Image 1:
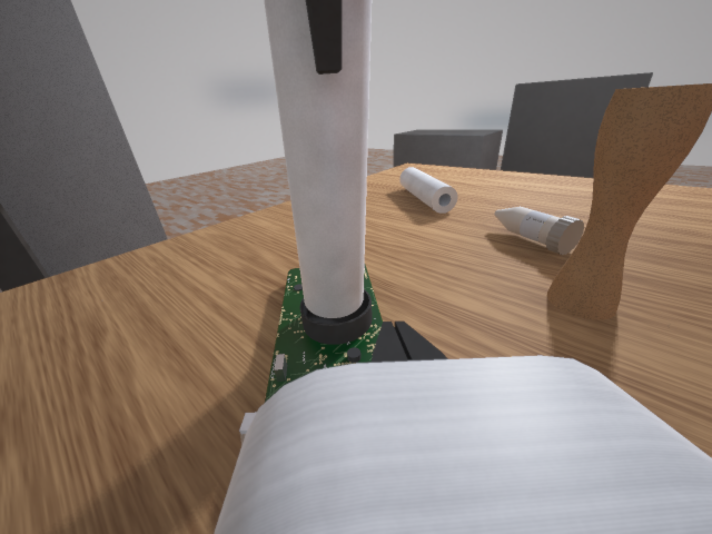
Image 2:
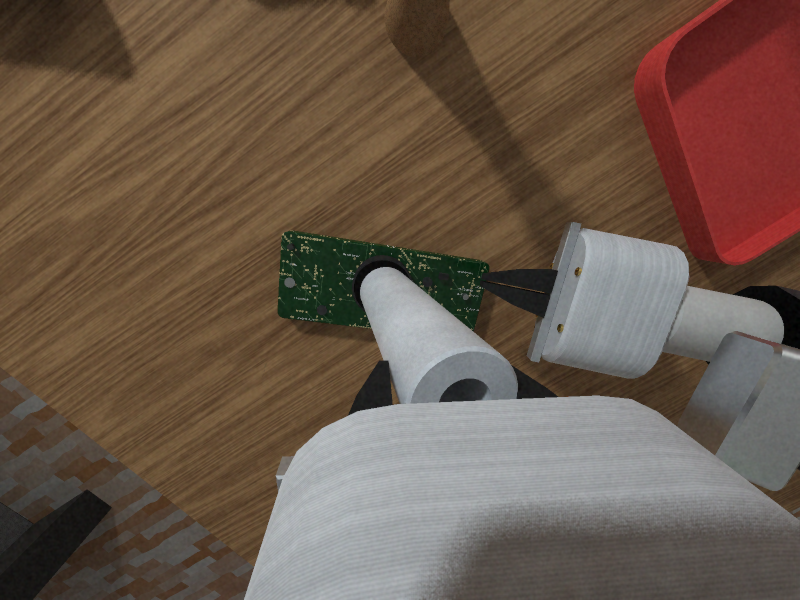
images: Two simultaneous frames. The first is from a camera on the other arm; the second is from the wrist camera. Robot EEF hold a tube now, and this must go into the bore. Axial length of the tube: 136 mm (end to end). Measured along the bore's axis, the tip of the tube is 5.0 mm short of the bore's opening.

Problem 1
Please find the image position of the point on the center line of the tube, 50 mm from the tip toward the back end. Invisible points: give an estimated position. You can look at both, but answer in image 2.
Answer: (400, 313)

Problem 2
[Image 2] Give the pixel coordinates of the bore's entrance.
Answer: (382, 288)

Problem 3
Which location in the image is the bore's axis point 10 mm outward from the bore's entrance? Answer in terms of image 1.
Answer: (334, 287)

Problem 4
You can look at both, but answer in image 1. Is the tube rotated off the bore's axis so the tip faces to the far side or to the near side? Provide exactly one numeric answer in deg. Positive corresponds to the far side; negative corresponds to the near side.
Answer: 7

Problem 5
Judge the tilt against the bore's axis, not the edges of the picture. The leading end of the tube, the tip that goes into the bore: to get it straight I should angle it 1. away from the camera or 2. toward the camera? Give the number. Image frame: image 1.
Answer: 2

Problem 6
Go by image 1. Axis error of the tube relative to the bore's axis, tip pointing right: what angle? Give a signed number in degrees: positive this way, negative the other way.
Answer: -3

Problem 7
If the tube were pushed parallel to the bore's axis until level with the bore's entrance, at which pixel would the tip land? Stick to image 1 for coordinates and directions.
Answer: (334, 303)

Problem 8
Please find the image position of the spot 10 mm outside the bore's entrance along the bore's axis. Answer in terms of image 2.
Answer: (383, 292)

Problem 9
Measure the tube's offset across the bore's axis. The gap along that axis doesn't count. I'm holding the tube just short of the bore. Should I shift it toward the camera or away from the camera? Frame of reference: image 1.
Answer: I should shift it away from the camera.

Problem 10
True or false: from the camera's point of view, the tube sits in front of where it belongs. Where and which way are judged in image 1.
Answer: True

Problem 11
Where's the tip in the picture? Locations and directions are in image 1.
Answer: (333, 296)

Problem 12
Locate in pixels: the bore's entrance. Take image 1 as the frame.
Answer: (335, 301)

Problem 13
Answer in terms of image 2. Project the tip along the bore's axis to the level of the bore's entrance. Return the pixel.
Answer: (385, 290)

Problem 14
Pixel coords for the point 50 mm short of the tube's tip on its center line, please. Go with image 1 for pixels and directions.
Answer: (330, 221)

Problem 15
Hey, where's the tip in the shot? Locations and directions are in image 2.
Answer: (385, 292)

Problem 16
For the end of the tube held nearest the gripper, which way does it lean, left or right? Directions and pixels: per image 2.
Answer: right

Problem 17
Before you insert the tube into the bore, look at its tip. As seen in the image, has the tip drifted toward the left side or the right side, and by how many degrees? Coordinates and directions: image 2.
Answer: The left side, 8 degrees
